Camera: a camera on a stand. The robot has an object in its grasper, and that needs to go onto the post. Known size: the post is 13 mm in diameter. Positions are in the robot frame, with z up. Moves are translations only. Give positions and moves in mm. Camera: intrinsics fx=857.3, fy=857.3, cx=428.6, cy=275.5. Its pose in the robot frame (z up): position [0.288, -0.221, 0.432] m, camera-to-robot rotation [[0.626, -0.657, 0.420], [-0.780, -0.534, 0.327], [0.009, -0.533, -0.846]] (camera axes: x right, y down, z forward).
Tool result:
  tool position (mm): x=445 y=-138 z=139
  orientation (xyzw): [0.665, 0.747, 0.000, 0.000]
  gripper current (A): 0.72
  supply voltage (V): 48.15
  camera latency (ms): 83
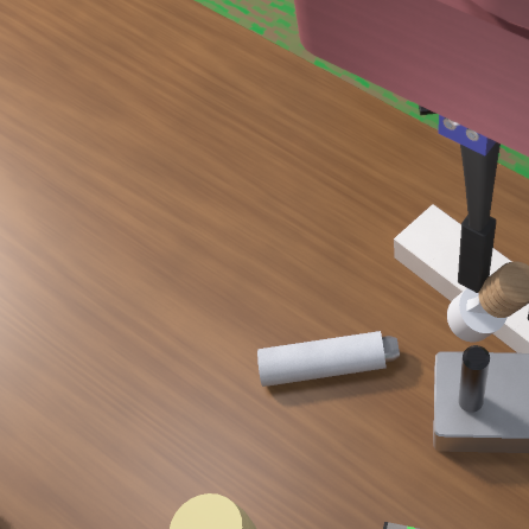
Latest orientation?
[0.665, 0.747, 0.000, 0.000]

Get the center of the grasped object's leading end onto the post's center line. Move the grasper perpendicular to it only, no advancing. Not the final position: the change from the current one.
x=1 y=-5 z=0

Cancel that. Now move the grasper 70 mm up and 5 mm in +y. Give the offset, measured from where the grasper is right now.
x=0 y=5 z=70
